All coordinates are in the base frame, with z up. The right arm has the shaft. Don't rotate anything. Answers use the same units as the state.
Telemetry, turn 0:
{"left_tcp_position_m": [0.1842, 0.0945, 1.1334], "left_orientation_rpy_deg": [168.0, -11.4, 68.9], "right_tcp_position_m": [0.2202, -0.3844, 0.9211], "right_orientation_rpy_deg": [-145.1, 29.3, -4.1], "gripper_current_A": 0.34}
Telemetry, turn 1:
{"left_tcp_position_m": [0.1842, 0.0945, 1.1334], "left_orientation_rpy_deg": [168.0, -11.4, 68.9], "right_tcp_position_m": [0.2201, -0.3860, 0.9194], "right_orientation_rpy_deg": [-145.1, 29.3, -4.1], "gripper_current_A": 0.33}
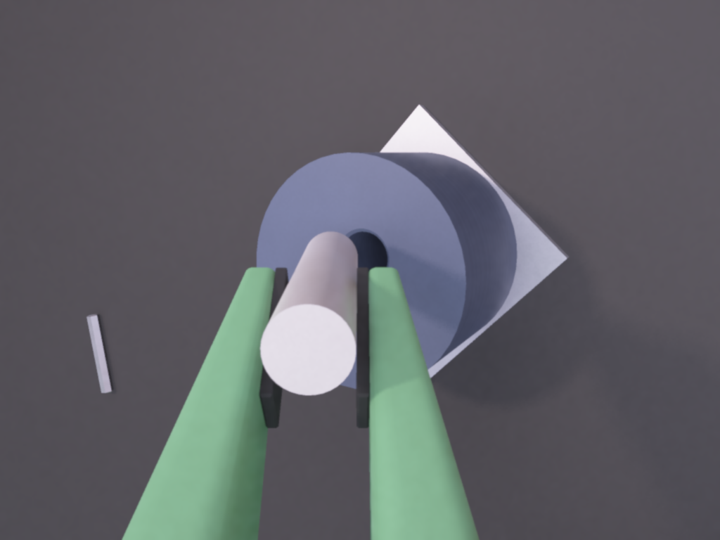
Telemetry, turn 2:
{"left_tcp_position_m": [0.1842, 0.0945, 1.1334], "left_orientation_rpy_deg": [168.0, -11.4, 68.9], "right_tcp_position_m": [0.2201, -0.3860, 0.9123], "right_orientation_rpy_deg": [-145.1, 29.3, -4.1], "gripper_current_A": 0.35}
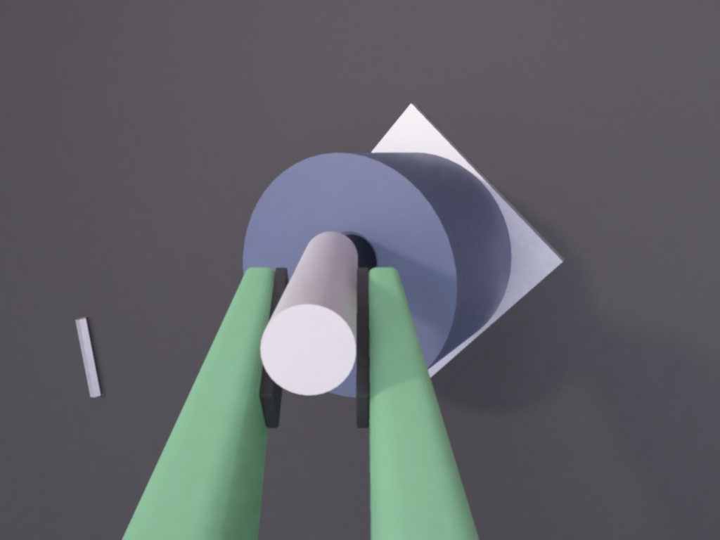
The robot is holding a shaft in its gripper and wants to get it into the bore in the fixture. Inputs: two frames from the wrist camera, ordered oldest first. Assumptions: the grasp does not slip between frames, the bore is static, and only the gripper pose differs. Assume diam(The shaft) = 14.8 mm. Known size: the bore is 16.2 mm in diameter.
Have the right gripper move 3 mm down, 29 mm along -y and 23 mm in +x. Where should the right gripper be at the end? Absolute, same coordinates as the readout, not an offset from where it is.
[0.2431, -0.4150, 0.9093]
